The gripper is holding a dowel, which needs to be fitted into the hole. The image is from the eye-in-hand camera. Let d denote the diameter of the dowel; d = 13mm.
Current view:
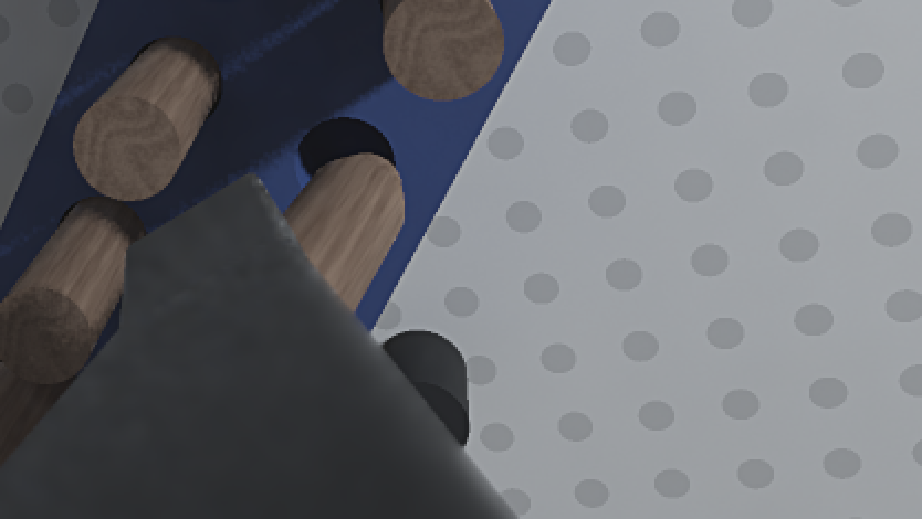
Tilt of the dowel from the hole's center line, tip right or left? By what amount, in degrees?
Right, 12 degrees
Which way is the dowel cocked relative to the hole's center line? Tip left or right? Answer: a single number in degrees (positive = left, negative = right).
-12
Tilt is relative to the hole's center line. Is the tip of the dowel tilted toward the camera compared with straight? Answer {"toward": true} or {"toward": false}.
{"toward": true}
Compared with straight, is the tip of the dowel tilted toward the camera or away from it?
The tip is tilted 5° toward the camera.
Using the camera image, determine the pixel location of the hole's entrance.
(344, 165)
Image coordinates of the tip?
(368, 184)
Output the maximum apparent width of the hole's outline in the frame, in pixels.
101 px
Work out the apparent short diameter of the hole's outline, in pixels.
94 px
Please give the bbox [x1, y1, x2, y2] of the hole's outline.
[295, 117, 395, 212]
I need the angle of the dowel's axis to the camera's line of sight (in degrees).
24 degrees
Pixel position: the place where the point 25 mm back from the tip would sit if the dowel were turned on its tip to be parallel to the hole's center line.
(365, 246)
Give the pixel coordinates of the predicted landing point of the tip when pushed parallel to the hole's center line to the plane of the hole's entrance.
(369, 161)
